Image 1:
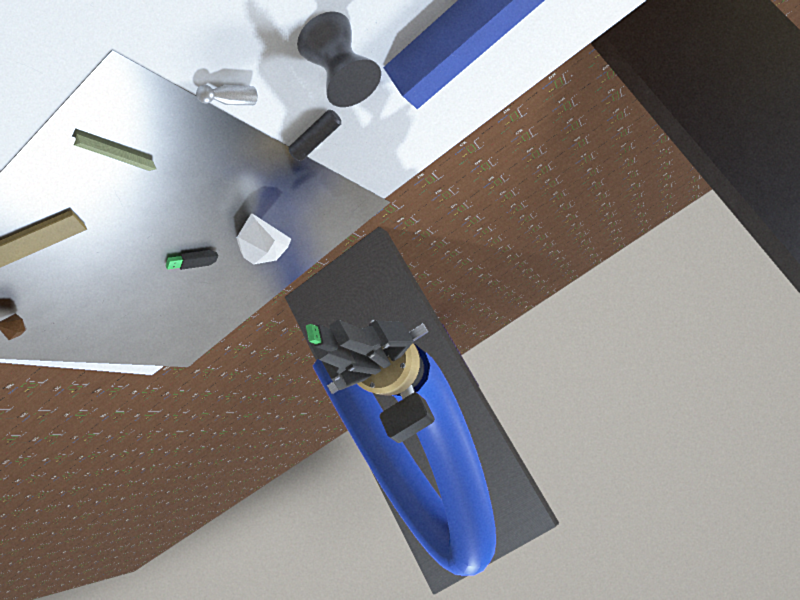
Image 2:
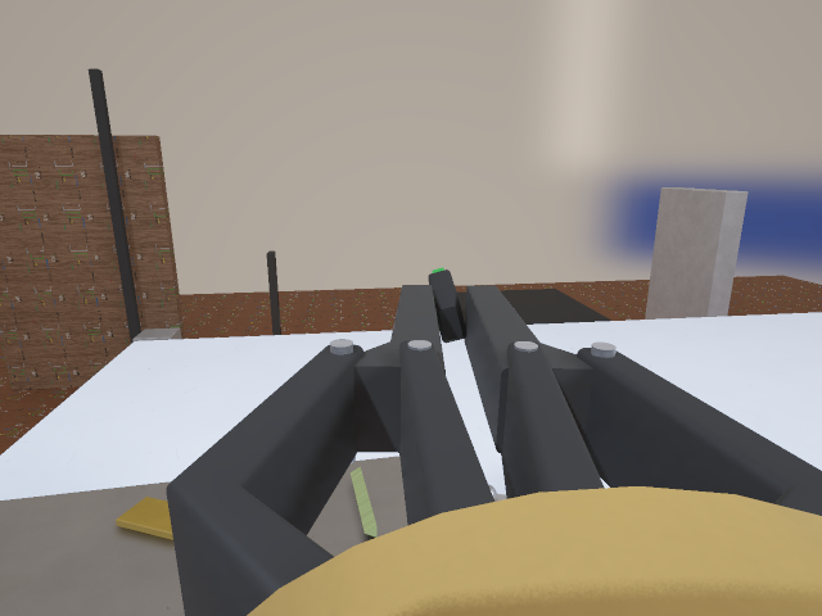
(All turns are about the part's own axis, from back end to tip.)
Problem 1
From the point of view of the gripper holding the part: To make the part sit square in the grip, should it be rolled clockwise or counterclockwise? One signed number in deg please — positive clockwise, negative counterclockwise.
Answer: 16
